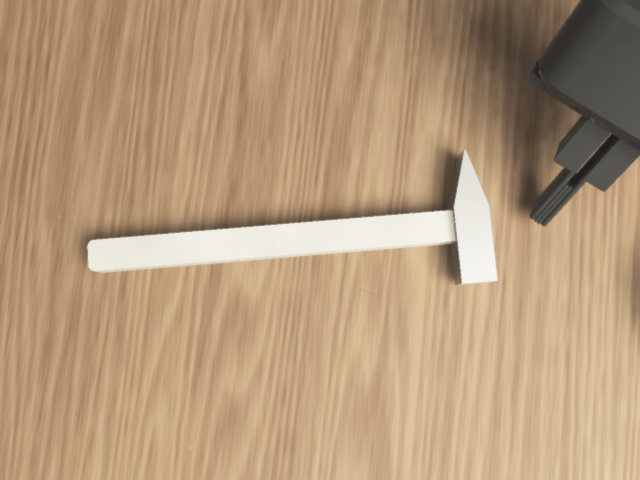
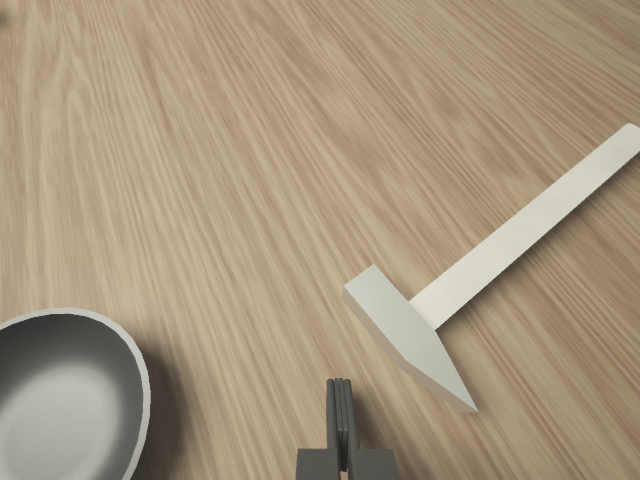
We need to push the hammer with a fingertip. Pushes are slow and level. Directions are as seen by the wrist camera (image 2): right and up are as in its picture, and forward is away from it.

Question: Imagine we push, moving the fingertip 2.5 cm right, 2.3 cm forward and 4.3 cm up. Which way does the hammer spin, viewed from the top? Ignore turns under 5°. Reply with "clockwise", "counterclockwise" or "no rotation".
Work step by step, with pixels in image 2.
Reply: The push goes from [338, 395] to [381, 298].
In image 2, it goes mostly up.
The center of mass is at [422, 308].
The push's line passes left of the center of mass.
Pushing up, left of the center of mass, turns it clockwise.
Answer: clockwise

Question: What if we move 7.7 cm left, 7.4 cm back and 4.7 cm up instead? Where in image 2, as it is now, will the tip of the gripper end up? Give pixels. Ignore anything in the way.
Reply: [59, 349]

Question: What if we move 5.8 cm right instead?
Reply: [458, 395]

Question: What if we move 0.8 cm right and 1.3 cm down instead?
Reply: [353, 422]

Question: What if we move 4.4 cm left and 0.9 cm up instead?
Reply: [246, 377]

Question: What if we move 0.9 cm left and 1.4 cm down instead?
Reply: [319, 425]

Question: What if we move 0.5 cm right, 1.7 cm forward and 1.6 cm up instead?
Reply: [345, 350]
